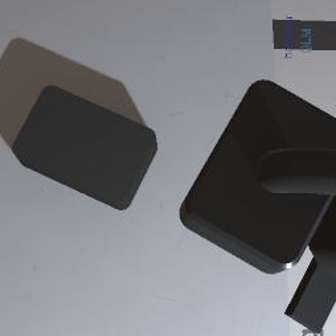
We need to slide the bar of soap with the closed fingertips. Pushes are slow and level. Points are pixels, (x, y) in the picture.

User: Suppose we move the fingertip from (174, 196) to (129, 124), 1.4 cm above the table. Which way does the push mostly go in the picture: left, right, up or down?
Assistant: up

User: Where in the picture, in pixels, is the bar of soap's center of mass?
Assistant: (86, 147)

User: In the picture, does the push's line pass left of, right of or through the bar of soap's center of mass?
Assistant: Right of it

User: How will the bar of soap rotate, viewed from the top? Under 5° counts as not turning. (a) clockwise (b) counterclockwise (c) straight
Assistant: b
